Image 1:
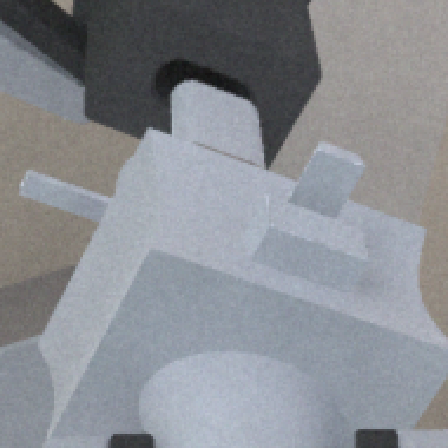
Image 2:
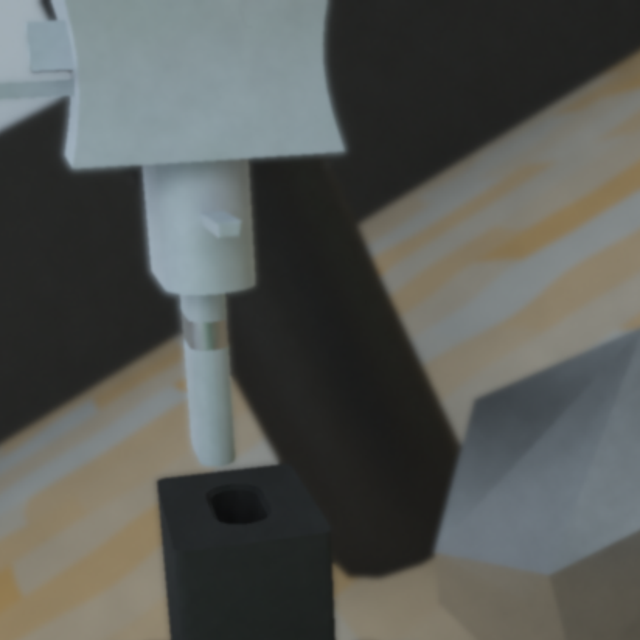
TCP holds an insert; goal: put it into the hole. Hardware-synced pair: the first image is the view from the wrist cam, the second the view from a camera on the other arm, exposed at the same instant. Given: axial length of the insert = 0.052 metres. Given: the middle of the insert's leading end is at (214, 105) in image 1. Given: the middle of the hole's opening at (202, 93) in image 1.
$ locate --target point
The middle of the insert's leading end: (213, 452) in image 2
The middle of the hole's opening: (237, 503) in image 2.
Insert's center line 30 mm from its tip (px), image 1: (235, 337)
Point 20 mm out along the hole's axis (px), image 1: (213, 228)
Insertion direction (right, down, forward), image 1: [-0.09, -0.48, 0.87]
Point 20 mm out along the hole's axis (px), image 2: (222, 271)
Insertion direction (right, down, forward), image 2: [0.05, 0.96, 0.27]
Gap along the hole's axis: 4.8 mm
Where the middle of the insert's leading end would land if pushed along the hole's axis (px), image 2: (217, 505)
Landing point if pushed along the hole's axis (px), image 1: (212, 76)
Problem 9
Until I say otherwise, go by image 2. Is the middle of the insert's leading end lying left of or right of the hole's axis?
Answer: Left
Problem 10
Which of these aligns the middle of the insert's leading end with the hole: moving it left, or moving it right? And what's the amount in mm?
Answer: Right, 1.8 mm
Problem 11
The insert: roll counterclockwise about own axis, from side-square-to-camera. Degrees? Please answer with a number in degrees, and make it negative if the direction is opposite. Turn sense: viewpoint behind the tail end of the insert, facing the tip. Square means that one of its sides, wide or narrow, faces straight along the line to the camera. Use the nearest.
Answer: 8
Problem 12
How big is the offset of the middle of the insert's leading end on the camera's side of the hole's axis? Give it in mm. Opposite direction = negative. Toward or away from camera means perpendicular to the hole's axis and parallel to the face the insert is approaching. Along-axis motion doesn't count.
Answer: 0.2
